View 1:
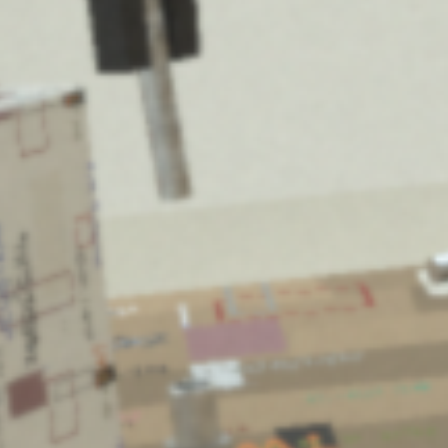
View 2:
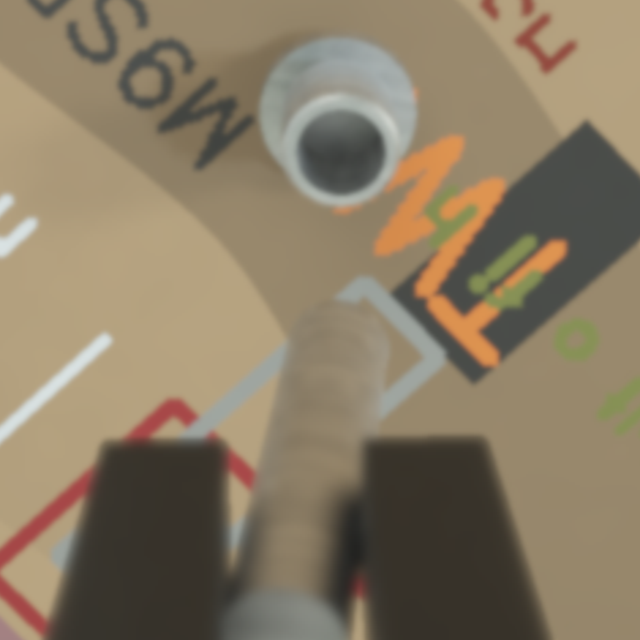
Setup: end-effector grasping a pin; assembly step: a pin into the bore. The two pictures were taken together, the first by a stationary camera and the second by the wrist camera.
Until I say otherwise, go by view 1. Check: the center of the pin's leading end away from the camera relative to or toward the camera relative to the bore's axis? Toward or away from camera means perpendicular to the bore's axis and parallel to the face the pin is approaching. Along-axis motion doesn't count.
toward

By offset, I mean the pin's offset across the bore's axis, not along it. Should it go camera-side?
No.

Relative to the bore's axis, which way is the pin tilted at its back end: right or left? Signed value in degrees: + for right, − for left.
-4

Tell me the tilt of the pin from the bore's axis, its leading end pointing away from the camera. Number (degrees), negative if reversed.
+3

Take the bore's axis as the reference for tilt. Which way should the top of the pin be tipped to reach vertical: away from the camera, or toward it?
away

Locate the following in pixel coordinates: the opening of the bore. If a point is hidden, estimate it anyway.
(191, 384)

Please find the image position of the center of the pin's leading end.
(176, 197)

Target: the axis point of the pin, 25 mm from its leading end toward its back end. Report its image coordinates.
(155, 81)

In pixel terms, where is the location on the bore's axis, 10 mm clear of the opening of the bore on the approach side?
(187, 338)

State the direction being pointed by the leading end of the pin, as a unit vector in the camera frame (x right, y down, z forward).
[0.16, 0.96, 0.22]

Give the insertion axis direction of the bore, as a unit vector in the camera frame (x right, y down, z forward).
[0.09, 0.98, 0.16]

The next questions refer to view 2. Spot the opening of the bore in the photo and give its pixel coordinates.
(341, 152)

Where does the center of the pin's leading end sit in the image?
(338, 347)

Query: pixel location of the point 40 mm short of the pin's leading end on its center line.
(290, 601)

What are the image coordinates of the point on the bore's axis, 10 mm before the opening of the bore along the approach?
(343, 187)

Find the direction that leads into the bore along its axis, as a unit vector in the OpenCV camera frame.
[0.01, -0.22, 0.97]

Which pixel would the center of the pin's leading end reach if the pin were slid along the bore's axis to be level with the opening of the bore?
(327, 174)

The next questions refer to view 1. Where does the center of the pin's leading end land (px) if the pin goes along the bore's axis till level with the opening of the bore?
(195, 386)
